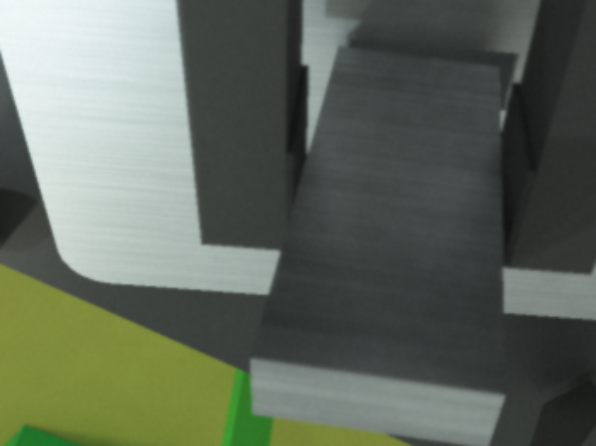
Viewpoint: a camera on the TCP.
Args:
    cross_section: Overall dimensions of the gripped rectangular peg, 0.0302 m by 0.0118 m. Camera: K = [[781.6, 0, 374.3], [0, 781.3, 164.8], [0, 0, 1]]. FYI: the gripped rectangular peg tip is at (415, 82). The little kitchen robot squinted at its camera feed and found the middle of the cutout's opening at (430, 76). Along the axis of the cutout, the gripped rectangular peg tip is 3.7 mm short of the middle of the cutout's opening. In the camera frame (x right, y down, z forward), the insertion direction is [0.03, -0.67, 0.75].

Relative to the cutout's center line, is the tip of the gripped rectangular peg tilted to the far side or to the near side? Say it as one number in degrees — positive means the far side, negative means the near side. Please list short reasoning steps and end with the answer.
If it were straight, the gripped rectangular peg would be seen about 36° from end-on
It's seen about 34° from end-on
Its rear end leans 36 - 34 = 2° to the near side, so its tip points to the far side
Final answer: 2
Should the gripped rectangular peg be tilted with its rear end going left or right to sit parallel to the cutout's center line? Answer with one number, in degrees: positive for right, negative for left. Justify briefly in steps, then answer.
Tip at (415, 82)
50 mm back along its center line: (389, 280)
If it were straight, that would be at (417, 288)
The difference has a component of 27.2 px left
At about 7.05 px/mm, that's 27.2 / 7.05 = 3.9 mm
Its rear end leans asin(3.9 / 50) = 4° that way, so its tip points right
Final answer: 4
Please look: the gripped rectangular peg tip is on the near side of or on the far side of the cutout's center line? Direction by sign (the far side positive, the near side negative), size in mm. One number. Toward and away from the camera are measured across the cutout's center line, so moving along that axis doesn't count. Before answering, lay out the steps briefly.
Tip at (415, 82), cutout at (430, 76)
Gap along the axis ≈ 3.7 mm
Pushed straight in, it lands at (415, 71)
Its miss has a component of 5.5 px to the near side
Scale that way ≈ 4.24 px/mm
Offset = 5.5 / 4.24 = 1.3 mm
Final answer: -1.3
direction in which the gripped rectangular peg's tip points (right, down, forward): [0.11, -0.64, 0.76]
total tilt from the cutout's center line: 5°
